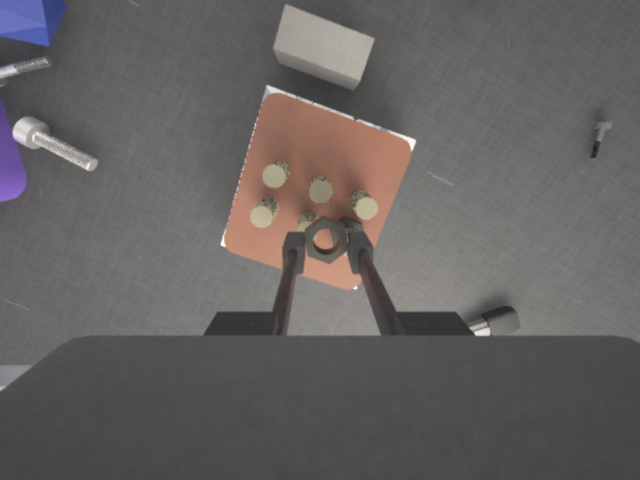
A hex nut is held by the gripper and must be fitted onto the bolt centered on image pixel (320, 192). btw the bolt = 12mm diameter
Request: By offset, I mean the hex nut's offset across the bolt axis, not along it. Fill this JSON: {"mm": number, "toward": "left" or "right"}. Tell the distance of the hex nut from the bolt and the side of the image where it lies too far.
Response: {"mm": 2.4, "toward": "right"}
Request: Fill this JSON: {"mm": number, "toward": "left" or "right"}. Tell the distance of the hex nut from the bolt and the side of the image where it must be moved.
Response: {"mm": 2.4, "toward": "left"}
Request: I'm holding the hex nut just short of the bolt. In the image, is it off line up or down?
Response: down
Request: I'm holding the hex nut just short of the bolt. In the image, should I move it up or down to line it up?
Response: up
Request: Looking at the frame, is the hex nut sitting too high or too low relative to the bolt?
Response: Too low
